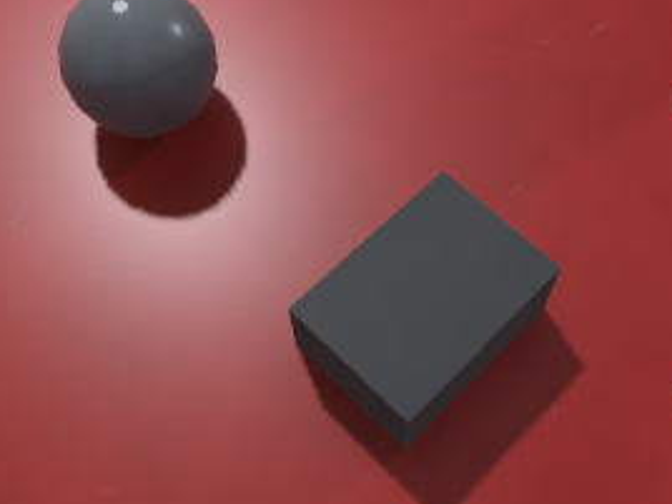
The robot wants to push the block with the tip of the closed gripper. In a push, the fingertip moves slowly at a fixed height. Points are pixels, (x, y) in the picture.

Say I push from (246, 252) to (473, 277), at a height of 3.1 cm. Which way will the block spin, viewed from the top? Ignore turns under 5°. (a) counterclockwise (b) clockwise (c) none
b
